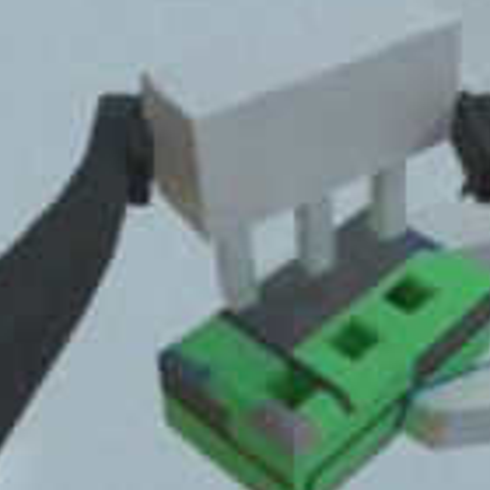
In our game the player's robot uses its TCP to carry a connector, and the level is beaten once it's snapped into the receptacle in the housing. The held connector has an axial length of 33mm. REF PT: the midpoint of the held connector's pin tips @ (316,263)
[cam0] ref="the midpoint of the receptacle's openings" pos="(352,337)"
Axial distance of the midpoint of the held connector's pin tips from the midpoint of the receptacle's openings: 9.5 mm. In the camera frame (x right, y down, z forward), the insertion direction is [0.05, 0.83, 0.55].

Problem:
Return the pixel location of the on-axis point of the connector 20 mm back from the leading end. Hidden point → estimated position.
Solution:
(309,140)

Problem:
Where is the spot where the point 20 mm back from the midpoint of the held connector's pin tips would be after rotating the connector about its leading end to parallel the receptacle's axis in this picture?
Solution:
(317,144)

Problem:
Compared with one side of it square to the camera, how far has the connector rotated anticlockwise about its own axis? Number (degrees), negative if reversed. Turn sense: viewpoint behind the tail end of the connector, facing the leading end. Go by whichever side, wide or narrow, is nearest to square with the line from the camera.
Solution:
32

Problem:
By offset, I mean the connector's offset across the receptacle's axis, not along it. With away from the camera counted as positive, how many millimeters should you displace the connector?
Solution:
-4.5 mm

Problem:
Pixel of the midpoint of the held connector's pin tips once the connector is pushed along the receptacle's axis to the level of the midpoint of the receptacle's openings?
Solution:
(315,313)

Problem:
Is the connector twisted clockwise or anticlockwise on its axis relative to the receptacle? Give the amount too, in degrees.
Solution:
Clockwise, 14°

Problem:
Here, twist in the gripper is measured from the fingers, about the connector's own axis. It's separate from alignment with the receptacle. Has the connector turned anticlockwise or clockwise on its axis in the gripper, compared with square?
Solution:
Anticlockwise

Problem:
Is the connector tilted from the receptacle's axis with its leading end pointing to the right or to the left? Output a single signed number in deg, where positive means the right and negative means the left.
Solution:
3

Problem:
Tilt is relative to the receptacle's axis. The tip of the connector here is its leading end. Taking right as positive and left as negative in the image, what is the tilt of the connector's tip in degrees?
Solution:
3°

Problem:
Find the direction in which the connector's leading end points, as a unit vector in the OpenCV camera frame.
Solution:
[0.09, 0.86, 0.51]

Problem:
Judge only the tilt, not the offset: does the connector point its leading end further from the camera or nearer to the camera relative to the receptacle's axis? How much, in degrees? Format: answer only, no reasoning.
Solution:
Nearer, 3°

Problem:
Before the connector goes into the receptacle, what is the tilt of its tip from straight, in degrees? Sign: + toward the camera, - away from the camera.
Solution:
+3°

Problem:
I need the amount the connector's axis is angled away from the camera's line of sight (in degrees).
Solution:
50°
